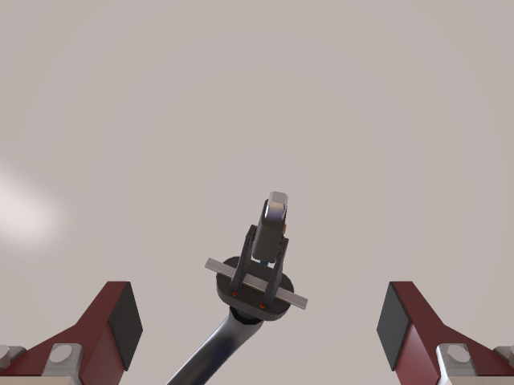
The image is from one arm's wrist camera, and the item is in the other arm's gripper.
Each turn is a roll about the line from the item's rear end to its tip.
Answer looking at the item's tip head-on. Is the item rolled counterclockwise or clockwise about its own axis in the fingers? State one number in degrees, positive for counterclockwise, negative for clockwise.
12
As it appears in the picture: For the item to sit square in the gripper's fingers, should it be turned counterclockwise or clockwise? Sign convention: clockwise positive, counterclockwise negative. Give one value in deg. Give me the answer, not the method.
12
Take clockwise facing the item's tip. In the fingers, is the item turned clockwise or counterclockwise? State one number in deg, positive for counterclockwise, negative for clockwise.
12
